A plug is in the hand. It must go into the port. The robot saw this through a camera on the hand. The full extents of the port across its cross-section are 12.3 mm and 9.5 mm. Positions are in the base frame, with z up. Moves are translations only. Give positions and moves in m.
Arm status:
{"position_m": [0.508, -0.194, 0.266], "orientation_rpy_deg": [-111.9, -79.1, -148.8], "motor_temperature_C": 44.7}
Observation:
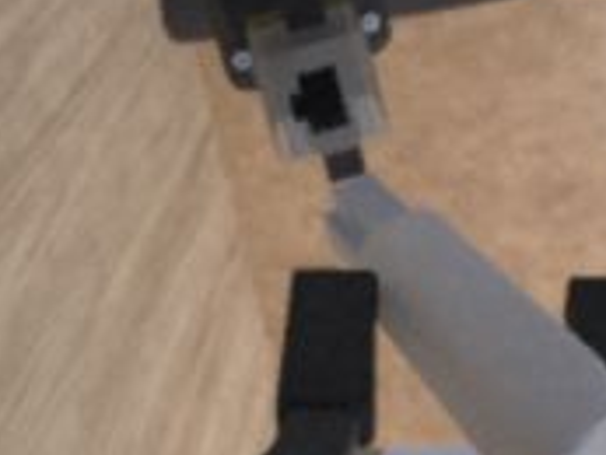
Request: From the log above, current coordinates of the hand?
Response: [0.508, -0.194, 0.266]
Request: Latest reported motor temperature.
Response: 44.7 C
